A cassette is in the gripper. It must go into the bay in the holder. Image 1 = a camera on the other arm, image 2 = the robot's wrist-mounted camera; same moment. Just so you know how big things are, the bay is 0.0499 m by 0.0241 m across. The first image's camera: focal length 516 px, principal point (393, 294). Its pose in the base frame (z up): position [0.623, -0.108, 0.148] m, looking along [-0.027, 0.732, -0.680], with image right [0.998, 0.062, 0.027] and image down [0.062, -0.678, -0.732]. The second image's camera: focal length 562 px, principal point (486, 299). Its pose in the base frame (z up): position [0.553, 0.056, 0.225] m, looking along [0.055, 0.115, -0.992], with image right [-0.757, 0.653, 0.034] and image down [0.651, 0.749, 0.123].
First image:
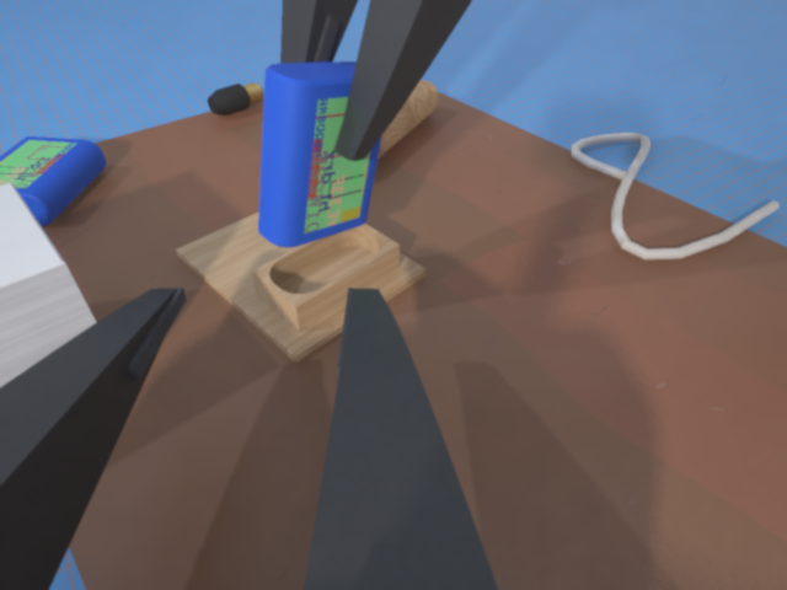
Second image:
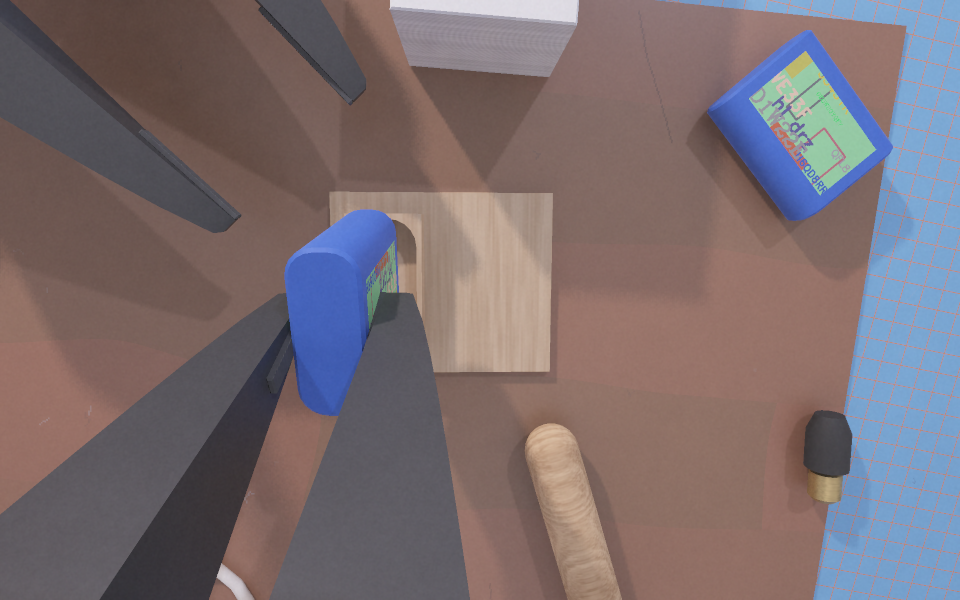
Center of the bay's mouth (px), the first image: (328, 257)
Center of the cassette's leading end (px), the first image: (315, 225)
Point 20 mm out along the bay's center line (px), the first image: (325, 215)
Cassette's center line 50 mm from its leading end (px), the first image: (331, 86)
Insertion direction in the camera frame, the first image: [-0.03, 0.73, 0.68]
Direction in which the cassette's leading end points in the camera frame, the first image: [-0.19, 0.79, 0.58]
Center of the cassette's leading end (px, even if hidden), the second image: (371, 274)
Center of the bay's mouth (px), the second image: (384, 287)
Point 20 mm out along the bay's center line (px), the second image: (375, 293)
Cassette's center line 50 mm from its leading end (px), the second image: (332, 329)
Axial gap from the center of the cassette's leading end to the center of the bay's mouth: 19 mm
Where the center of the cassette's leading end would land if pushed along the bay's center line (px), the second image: (380, 270)
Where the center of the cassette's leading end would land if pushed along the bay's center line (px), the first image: (318, 265)
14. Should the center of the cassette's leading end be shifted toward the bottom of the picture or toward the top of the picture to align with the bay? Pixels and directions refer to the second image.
Down
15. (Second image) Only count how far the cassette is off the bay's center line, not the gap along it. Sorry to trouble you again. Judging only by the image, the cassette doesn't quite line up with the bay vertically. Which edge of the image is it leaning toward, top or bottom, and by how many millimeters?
Top, 6 mm
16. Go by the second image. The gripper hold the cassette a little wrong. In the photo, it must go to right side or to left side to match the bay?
Right side
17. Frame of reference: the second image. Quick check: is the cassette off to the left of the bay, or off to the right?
It's off to the left.
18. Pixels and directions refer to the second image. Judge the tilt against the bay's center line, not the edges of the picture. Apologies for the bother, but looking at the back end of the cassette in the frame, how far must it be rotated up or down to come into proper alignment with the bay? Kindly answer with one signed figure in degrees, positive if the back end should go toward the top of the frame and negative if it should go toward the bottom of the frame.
+11°
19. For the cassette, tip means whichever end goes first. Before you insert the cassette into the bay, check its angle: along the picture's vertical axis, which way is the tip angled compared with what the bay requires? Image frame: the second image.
Up
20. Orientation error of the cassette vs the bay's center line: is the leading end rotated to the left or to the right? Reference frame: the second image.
Right
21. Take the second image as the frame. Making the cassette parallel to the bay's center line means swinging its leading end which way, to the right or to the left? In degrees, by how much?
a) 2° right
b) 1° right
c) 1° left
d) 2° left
d
